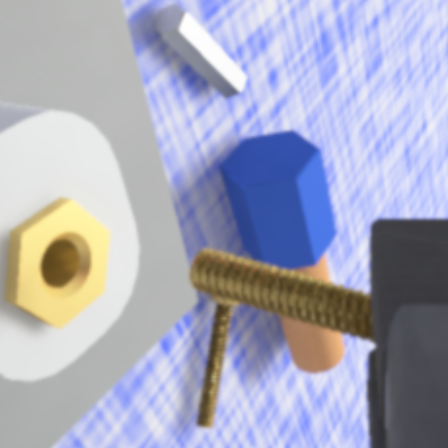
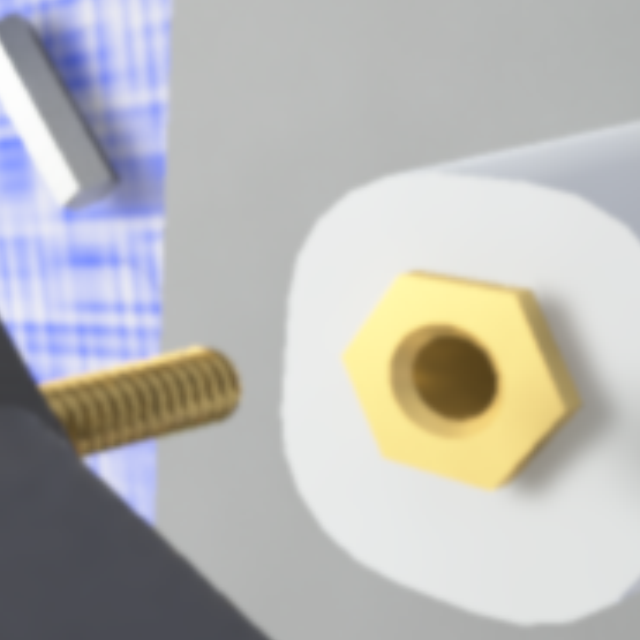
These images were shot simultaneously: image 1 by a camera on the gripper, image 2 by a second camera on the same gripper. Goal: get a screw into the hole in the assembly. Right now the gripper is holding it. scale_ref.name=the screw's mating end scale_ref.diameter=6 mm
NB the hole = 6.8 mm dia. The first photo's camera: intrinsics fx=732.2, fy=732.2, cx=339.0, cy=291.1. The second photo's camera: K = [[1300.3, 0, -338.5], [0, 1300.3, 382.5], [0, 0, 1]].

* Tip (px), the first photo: (201, 269)
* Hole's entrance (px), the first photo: (66, 265)
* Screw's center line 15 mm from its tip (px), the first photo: (300, 297)
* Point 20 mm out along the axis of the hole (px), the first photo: (188, 297)
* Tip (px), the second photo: (211, 384)
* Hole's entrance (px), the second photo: (444, 381)
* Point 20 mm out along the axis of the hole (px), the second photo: (258, 440)
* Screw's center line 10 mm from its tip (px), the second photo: (113, 408)
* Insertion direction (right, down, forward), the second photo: [0.89, -0.21, 0.40]
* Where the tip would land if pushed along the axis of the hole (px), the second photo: (358, 341)
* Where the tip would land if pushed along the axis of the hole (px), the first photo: (106, 246)

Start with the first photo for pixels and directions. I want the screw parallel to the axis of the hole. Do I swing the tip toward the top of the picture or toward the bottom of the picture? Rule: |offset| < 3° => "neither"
neither

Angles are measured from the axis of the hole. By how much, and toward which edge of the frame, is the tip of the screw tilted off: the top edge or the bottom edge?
2° toward the top edge

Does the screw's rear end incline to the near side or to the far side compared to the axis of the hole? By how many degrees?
1° to the far side

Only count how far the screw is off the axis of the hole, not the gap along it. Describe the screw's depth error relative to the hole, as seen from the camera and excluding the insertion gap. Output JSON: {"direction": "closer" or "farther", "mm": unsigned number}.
{"direction": "farther", "mm": 6.4}

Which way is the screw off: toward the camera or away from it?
Away from the camera, 6.4 mm.

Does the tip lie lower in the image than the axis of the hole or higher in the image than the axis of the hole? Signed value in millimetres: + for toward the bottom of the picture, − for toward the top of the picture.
-3.8

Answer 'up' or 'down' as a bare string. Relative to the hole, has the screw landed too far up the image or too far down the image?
up

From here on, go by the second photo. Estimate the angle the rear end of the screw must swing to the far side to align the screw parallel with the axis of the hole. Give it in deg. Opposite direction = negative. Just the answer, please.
2

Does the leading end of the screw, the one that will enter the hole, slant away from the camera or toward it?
away

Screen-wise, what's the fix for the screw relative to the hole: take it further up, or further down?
Take it further down on the screen.

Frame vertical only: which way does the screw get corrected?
Toward the bottom
